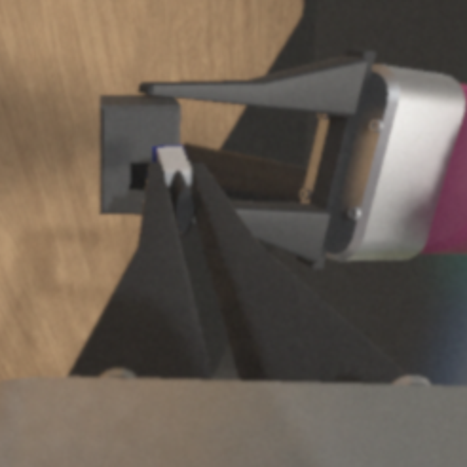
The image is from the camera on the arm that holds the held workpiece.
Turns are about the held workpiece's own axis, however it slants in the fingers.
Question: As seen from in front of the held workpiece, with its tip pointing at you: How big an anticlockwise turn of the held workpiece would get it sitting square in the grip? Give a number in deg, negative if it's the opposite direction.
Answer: 3
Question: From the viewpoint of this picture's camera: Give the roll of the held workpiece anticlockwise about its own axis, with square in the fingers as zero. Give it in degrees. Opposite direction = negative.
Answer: 3
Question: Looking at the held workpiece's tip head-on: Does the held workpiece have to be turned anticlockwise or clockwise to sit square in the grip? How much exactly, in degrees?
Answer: Anticlockwise, 3°
